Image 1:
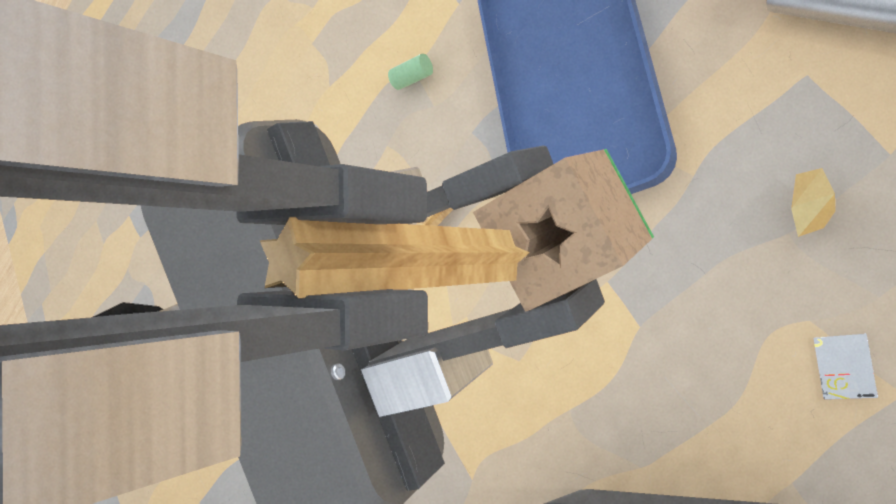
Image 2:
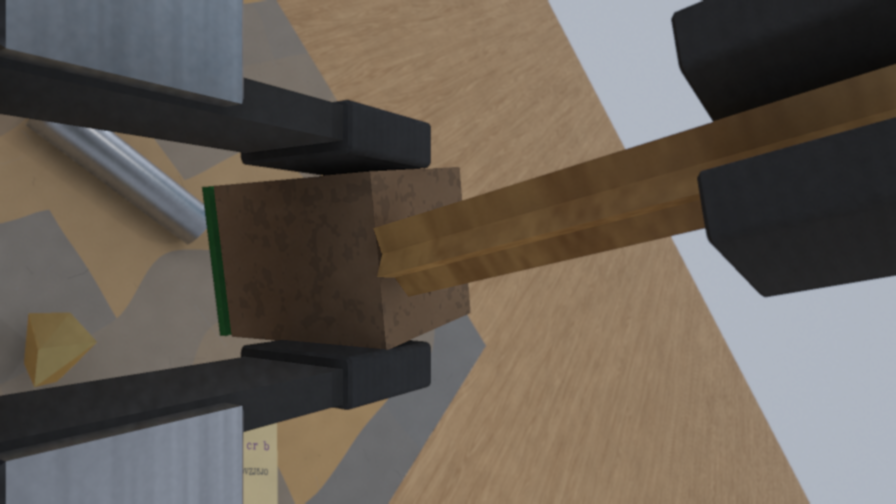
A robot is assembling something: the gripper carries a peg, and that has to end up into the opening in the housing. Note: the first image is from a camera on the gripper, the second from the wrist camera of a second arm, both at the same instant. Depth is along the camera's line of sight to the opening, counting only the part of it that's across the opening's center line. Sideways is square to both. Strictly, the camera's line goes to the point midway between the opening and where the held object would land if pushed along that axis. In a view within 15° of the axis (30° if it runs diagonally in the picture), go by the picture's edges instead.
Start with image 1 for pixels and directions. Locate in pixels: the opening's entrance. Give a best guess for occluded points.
[544, 237]
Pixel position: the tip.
[506, 256]
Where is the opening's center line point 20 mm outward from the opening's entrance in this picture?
[515, 252]
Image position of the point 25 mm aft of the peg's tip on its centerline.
[454, 257]
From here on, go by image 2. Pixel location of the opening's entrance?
[426, 250]
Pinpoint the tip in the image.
[395, 257]
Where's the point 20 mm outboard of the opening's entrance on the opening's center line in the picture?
[525, 249]
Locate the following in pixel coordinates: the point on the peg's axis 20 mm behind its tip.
[497, 229]
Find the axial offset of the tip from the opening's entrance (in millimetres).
1.2 mm
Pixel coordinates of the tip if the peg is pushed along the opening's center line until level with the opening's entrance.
[389, 257]
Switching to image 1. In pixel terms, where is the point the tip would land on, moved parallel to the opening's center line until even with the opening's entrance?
[508, 255]
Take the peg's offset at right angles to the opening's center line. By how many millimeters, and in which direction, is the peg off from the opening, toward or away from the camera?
11.3 mm away from the camera
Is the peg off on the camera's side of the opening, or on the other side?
the other side
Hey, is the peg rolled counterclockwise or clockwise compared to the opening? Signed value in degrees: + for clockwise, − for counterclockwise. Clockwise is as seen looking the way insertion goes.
-1.4
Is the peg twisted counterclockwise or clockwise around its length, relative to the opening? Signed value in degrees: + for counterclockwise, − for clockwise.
1.4
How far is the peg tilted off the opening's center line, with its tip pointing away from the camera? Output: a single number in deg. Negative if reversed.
-0.7
